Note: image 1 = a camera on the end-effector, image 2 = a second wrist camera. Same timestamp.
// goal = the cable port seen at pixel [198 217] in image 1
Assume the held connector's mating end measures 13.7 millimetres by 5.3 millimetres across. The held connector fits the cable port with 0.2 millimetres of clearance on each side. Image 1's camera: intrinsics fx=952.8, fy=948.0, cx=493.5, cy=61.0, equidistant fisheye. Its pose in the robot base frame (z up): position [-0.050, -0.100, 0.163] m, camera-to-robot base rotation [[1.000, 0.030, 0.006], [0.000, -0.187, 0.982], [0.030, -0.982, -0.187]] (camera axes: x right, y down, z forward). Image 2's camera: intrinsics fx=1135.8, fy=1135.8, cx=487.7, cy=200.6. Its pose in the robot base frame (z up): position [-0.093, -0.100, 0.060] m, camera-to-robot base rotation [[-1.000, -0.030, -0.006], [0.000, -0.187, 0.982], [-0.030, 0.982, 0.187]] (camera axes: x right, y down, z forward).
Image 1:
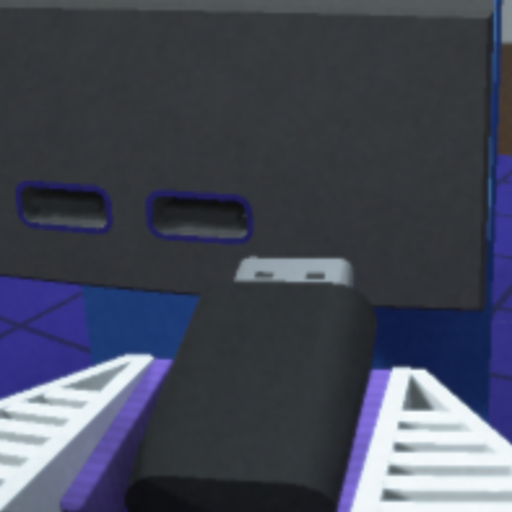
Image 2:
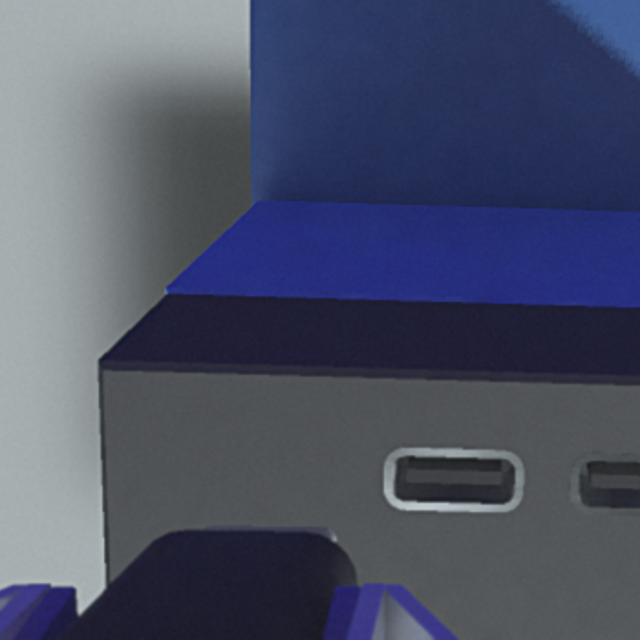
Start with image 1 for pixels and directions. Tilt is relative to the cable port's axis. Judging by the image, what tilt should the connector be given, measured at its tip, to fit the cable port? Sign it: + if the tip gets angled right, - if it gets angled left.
2°
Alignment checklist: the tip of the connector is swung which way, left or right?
left
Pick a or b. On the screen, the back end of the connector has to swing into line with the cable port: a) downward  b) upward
b
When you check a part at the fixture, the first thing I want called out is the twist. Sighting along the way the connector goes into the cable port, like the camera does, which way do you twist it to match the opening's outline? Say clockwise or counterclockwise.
clockwise
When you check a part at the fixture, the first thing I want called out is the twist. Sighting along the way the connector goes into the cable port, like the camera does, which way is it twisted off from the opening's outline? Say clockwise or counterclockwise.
counterclockwise
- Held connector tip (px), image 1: (297, 276)
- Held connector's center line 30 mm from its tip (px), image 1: (252, 443)
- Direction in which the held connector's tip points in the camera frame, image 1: [-0.03, -0.34, 0.94]
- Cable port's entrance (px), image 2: (453, 480)
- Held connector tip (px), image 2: (268, 552)
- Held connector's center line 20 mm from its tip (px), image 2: (212, 636)
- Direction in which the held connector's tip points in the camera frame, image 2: [0.03, -0.03, 1.00]
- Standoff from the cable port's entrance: 17.9 mm
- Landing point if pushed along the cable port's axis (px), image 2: (298, 475)
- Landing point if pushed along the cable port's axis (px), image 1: (322, 224)
